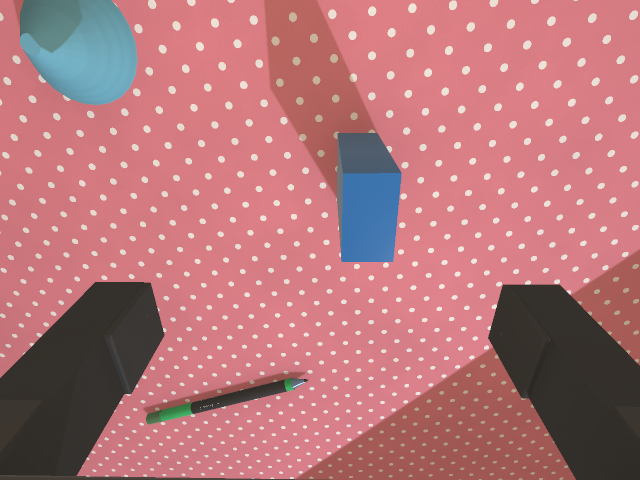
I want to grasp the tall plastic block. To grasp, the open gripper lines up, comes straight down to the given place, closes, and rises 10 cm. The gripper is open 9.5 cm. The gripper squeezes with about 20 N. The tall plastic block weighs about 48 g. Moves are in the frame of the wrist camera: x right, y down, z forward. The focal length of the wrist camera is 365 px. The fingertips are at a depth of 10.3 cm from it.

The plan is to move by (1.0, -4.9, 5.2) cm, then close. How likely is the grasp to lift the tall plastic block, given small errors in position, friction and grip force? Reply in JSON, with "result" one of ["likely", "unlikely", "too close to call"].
{"result": "likely"}
